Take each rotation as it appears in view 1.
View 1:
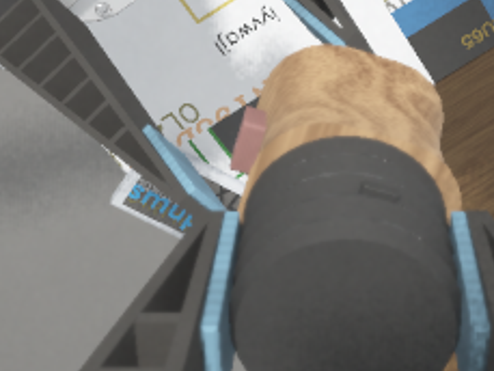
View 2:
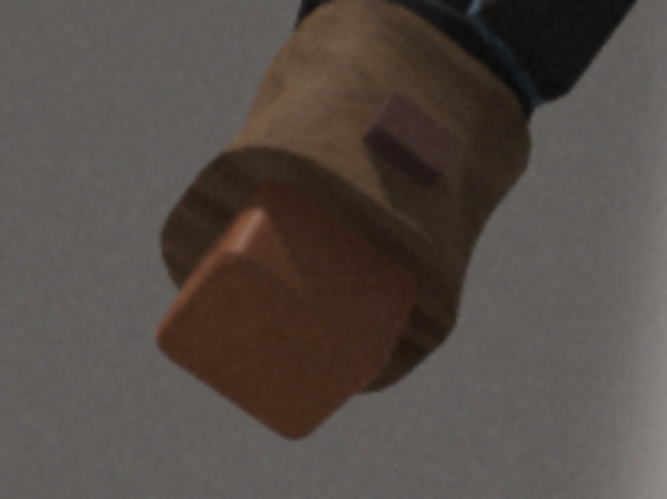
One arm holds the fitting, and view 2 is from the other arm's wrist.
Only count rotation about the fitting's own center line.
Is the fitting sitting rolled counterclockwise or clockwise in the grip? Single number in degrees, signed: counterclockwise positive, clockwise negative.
-17
